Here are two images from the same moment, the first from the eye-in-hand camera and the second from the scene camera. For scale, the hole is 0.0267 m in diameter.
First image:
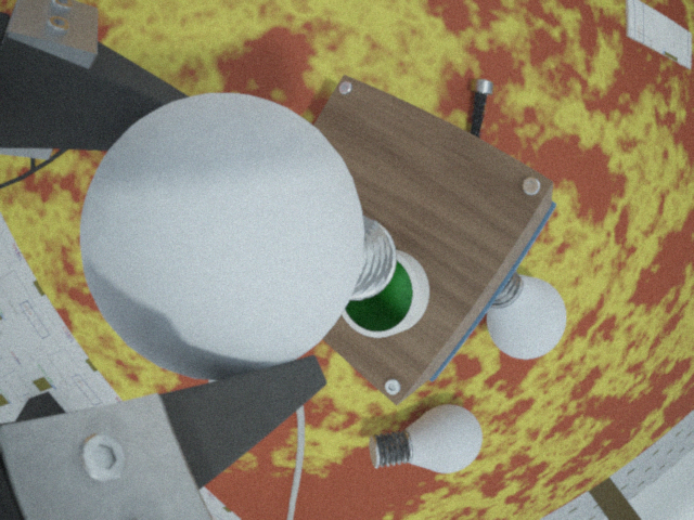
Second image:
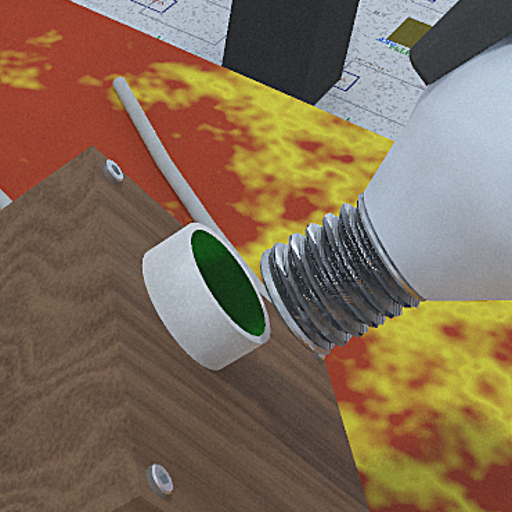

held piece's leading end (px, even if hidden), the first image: (360, 258)
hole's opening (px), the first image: (375, 292)
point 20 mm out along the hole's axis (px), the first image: (346, 295)
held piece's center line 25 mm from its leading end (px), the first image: (316, 251)
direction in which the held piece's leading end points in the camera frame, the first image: [0.49, 0.07, 0.87]
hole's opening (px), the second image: (228, 282)
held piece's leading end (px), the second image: (292, 303)
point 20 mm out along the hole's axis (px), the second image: (305, 234)
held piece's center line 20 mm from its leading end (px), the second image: (373, 258)
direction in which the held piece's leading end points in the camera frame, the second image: [-0.77, 0.50, 0.40]
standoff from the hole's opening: 10.0 mm
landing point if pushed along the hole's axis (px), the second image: (253, 326)
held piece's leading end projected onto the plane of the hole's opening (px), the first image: (373, 259)
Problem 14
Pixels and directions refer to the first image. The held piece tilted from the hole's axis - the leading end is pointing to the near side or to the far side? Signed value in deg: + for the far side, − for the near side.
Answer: 1
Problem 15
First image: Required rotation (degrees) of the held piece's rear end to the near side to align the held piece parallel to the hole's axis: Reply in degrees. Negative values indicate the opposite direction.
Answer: -1
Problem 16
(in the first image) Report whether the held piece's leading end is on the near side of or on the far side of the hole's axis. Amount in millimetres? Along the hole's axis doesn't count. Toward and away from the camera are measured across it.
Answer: 0.5 mm to the far side
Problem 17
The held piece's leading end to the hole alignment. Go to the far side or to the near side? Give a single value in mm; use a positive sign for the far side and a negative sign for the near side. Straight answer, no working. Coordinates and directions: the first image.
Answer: -0.5
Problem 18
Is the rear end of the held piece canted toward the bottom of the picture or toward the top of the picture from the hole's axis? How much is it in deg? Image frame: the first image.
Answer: 2° up
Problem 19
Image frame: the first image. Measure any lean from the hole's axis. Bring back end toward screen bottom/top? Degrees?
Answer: Toward screen bottom, 2°
